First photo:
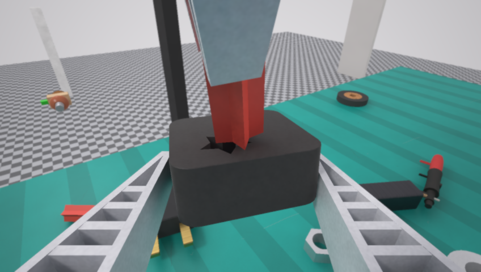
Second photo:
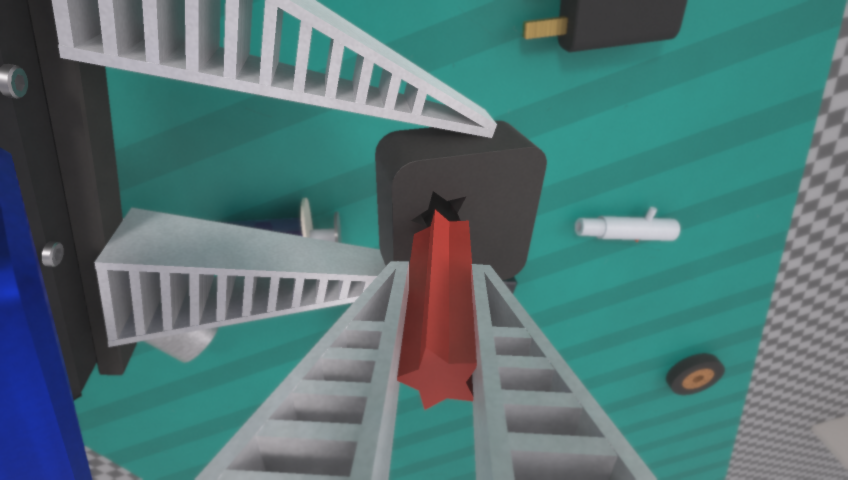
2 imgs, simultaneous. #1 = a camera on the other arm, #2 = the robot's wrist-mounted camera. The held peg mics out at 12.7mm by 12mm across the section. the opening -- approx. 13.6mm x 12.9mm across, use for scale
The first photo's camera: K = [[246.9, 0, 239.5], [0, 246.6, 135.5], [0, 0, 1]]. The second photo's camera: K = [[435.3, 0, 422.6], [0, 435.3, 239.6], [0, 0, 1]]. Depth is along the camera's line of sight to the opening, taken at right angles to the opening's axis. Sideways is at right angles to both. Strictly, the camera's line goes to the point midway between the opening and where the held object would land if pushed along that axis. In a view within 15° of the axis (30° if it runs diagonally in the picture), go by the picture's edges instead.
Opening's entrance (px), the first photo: (224, 142)
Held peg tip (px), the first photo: (237, 132)
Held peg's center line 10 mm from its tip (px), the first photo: (235, 101)
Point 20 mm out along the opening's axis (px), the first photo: (220, 64)
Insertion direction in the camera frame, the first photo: [0.03, 0.92, 0.38]
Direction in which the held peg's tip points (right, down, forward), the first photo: [0.05, 0.72, 0.69]
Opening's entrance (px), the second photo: (441, 215)
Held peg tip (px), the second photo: (443, 235)
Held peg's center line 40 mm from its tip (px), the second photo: (439, 370)
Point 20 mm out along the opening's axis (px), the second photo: (476, 272)
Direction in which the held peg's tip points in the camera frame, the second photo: [0.05, -0.50, 0.86]
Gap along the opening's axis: 2.4 mm
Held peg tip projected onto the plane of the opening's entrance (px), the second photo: (440, 229)
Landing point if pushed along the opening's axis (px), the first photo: (238, 140)
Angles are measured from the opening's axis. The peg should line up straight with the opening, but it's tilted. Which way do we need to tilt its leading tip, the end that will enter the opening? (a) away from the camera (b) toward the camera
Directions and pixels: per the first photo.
b
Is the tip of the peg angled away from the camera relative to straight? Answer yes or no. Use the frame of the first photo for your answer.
yes
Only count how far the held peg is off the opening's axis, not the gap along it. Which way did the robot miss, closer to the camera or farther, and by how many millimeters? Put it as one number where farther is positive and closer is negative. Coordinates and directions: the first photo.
+0.6 mm
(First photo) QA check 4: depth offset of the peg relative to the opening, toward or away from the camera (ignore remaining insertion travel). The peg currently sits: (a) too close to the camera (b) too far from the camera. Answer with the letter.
b
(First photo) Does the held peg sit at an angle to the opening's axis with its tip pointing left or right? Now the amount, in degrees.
Right, 2 degrees
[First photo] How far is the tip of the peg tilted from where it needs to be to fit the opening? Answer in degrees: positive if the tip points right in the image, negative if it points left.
+2°
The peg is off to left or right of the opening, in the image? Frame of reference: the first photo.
Right
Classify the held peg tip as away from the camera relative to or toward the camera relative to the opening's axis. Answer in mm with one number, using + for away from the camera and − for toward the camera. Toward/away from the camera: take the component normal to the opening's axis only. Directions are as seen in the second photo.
3.1
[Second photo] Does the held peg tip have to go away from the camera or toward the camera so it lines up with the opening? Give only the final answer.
Toward
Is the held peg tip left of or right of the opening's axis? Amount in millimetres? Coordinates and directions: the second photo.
Left, 1.8 mm
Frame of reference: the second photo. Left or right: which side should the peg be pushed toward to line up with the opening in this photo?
right
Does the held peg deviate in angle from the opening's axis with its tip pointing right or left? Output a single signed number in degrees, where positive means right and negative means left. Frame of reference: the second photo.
15
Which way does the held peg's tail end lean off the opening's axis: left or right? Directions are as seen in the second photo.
Left
